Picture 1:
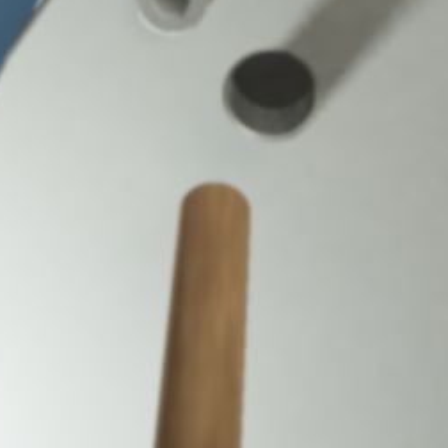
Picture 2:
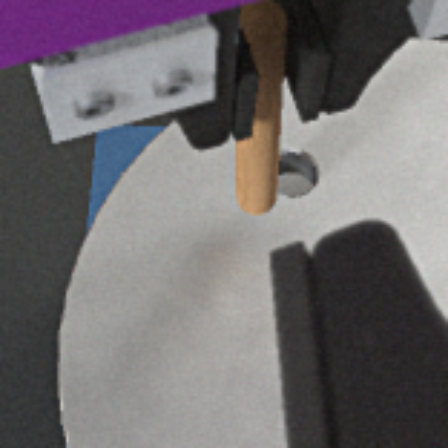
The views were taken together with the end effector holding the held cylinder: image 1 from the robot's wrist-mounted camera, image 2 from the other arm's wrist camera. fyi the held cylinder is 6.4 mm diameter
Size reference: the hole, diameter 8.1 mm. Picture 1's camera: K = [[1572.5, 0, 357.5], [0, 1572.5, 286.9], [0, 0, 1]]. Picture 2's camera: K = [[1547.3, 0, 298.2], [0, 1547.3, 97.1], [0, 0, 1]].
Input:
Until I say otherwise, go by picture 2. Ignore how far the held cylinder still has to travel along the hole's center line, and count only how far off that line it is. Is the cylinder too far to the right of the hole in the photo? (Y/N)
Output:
N
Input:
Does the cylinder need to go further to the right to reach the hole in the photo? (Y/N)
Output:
Y
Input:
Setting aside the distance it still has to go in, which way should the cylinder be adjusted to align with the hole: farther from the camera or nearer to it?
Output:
Farther
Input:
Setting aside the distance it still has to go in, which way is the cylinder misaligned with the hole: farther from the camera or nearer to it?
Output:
Nearer
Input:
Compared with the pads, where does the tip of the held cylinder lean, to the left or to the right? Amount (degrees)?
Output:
right, 2°
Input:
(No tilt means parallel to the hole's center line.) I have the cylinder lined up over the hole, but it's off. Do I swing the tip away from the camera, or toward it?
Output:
Toward the camera.
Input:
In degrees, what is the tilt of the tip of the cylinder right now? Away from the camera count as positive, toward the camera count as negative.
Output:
+7°
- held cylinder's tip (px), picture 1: [215, 212]
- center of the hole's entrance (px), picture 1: [271, 95]
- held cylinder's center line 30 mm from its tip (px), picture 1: [199, 426]
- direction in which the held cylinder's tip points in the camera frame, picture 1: [-0.03, -0.57, 0.82]
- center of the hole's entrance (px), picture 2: [292, 172]
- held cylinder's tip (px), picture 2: [256, 195]
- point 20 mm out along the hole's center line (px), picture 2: [294, 109]
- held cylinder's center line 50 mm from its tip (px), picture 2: [259, 57]
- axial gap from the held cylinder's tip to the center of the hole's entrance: 7.2 mm
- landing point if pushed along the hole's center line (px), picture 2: [256, 216]
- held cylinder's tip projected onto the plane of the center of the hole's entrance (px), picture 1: [220, 181]
